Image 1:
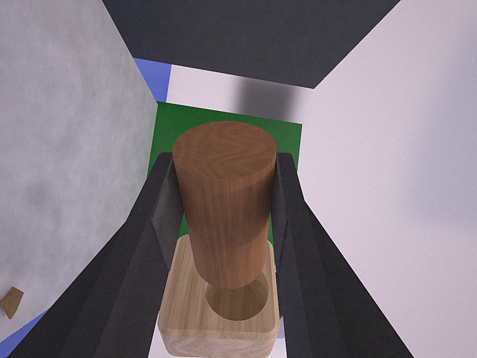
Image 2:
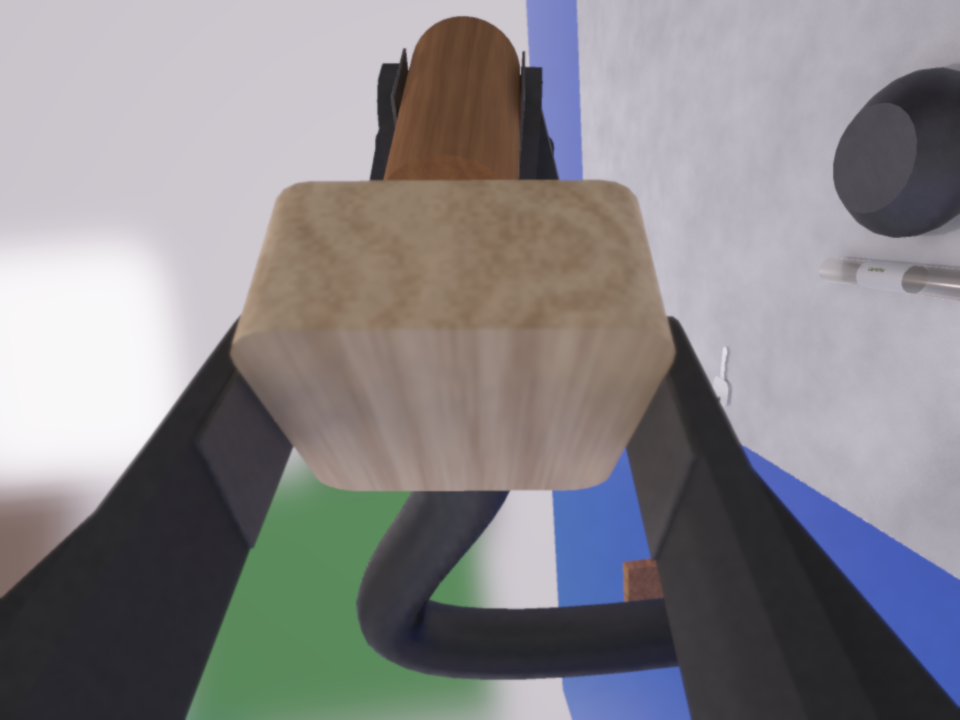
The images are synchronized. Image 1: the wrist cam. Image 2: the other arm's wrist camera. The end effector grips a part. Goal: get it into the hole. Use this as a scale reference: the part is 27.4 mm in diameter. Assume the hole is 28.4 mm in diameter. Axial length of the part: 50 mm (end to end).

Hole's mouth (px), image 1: (236, 287)
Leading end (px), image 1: (229, 255)
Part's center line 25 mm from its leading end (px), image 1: (227, 211)
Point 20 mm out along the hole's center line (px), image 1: (239, 262)
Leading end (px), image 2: (448, 214)
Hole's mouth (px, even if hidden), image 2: (423, 310)
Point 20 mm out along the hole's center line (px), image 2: (429, 229)
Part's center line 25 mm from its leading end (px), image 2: (458, 137)
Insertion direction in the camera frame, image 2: [0.00, 0.84, -0.54]
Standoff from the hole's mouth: 23.4 mm
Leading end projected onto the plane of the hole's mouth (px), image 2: (444, 307)
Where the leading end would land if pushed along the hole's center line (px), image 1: (228, 285)

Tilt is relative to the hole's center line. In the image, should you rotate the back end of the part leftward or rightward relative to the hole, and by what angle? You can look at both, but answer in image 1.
Rightward, 3°

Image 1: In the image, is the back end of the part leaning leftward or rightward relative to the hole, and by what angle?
Leftward, 3°

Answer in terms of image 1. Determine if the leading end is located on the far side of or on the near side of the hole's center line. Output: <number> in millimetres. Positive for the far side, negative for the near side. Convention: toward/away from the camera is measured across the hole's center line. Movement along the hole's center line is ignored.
0.6

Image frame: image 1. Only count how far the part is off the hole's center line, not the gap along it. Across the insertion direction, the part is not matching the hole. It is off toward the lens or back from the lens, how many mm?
Back from the lens, 0.6 mm.

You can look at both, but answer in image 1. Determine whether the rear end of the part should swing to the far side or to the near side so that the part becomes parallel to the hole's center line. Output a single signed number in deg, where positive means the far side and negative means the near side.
0

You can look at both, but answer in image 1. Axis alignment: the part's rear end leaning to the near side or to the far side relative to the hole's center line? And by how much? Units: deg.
0 deg

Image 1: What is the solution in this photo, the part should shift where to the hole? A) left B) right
B

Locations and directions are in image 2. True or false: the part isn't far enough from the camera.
True

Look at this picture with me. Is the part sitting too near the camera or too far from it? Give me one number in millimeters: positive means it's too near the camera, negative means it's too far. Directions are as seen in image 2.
+1.1 mm
